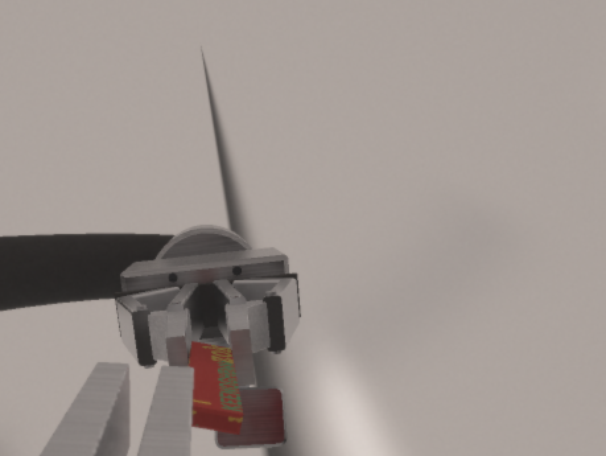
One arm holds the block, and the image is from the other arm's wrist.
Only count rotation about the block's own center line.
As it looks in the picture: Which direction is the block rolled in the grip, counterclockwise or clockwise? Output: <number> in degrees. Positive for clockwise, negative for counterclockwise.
17
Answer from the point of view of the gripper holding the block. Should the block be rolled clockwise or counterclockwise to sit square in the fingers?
Clockwise
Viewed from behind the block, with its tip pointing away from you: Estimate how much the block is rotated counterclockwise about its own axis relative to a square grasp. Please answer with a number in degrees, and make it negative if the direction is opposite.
17
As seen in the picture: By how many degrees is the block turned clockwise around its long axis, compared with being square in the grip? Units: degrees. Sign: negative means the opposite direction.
17
